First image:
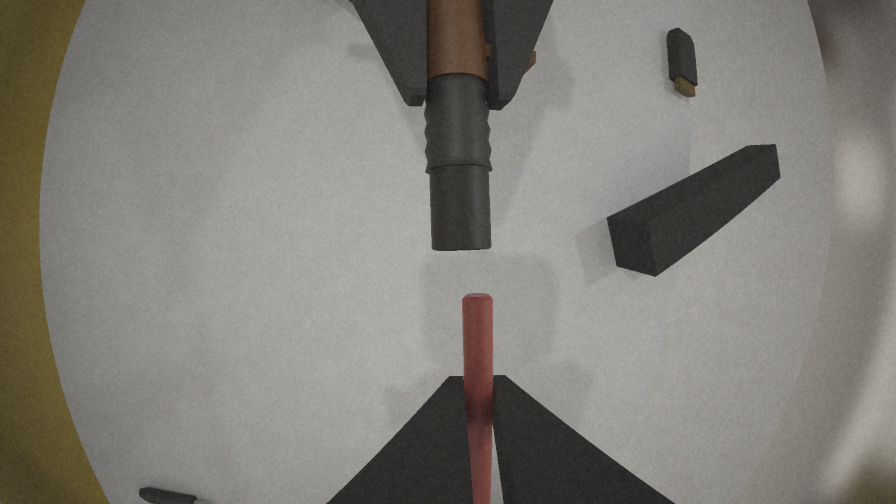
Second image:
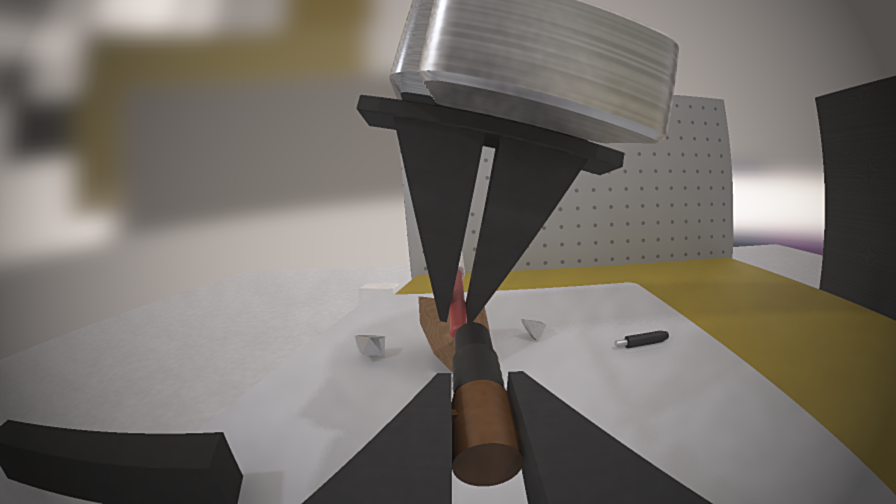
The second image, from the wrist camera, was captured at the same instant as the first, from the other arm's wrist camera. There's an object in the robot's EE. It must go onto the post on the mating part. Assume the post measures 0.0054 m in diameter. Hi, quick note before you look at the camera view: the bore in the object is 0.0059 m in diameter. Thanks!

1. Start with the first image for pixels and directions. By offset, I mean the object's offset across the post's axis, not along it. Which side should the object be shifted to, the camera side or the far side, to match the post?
The far side, 4.0 mm.
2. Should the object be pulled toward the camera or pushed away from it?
pushed
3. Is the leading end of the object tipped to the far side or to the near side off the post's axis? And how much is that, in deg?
0°
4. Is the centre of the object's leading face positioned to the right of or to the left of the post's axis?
left
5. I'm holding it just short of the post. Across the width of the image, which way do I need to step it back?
To the right.
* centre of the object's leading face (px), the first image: [461, 249]
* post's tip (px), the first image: [477, 294]
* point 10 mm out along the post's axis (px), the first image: [475, 237]
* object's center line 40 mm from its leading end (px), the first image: [452, 28]
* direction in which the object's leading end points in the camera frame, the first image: [0.03, 1.00, 0.05]
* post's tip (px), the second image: [459, 334]
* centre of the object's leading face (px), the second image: [472, 337]
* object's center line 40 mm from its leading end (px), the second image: [485, 447]
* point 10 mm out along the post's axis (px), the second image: [460, 351]
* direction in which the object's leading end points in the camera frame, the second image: [0.00, -0.25, 0.97]
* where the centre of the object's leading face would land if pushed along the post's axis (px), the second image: [470, 324]
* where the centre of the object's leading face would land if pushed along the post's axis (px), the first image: [463, 299]
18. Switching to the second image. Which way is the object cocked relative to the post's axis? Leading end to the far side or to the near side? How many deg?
0°
